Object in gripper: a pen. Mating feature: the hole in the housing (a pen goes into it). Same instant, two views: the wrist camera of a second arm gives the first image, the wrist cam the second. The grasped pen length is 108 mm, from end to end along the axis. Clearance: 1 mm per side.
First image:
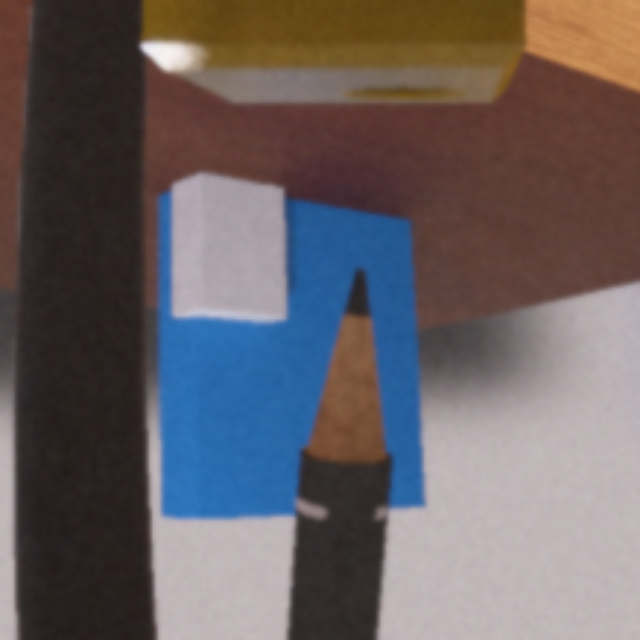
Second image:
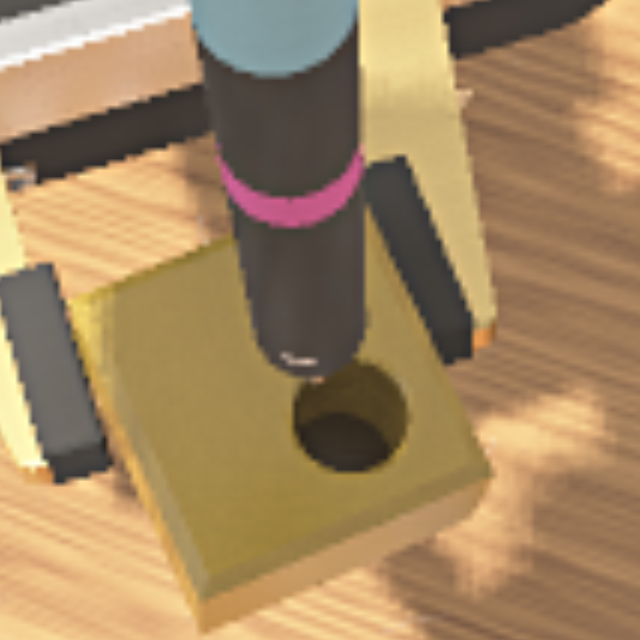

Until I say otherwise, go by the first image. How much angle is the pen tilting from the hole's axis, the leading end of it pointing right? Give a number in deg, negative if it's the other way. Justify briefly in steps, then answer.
Leading end at [360, 268]
30 mm back along its center line: [336, 580]
If it were straight, that would be at [358, 579]
The difference has a component of 22.0 px left
At about 10.66 px/mm, that's 22.0 / 10.66 = 2.1 mm
Its tail end leans asin(2.1 / 30) = 4° that way, so its leading end points right
So: 4
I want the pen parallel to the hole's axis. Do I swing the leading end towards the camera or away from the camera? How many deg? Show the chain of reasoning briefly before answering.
If it were straight, the pen would be seen about 93° from end-on
It's seen about 92° from end-on
Its tail end leans 93 - 92 = 1° towards the camera, so its leading end points away from the camera
So: 1° towards
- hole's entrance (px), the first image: [404, 94]
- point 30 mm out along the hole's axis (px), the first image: [403, 416]
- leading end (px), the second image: [316, 380]
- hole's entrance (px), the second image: [350, 414]
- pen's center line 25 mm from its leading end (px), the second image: [306, 295]
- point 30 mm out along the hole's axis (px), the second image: [372, 320]
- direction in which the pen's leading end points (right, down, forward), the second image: [0.05, 0.38, 0.92]
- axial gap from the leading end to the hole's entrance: 16.1 mm
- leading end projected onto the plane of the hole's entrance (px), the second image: [308, 426]
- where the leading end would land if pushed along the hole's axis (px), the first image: [361, 93]
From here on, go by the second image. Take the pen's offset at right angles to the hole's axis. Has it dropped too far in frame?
Yes
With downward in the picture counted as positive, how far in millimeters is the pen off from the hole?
+1.1 mm
